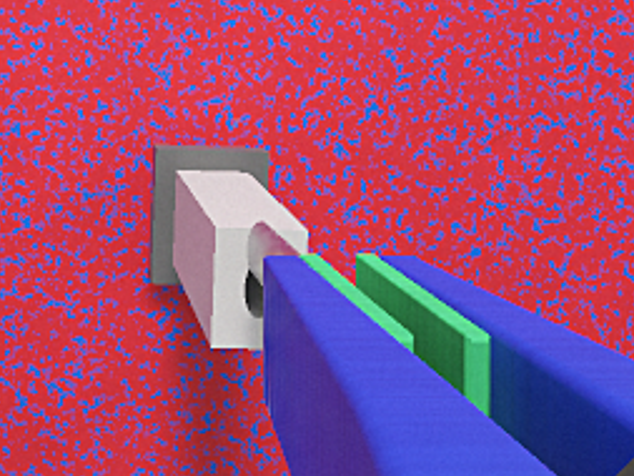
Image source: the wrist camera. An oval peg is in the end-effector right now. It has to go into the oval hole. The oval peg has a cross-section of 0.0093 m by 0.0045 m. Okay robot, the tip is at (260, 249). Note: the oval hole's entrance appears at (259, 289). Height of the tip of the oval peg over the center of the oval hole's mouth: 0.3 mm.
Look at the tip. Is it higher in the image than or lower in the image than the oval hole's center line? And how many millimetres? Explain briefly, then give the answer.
Tip at (260, 249), oval hole at (259, 289)
Gap along the axis ≈ 0.3 mm
Pushed straight in, it lands at (259, 249)
Its miss has a component of 40.0 px toward the top of the picture
Scale that way ≈ 6.18 px/mm
Offset = 40.0 / 6.18 = 6.5 mm
So: 6.5 mm higher

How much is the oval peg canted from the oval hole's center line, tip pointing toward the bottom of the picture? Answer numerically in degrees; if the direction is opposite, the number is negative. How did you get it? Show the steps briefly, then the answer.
Tip at (260, 249)
10 mm back along its center line: (274, 264)
If it were straight, that would be at (274, 266)
The difference has a component of 2.9 px toward the top of the picture
At about 6.59 px/mm, that's 2.9 / 6.59 = 0.4 mm
Its tail end leans asin(0.4 / 10) = 2° that way, so its tip points toward the bottom of the picture
So: 2

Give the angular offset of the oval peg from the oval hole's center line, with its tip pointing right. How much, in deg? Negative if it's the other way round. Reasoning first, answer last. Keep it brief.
Tip at (260, 249)
10 mm back along its center line: (274, 264)
If it were straight, that would be at (274, 266)
The difference has a component of 0.2 px right
At about 6.67 px/mm, that's 0.2 / 6.67 = 0.0 mm
Its tail end leans asin(0.0 / 10) = 0° that way
So: 0

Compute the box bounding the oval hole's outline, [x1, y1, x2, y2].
[244, 260, 274, 318]

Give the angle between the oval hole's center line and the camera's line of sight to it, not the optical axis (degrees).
20

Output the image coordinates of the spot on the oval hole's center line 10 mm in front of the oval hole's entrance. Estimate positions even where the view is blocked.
(273, 308)

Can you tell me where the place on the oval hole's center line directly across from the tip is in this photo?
(259, 289)

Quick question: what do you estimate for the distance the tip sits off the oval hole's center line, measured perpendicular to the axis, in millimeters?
6.5
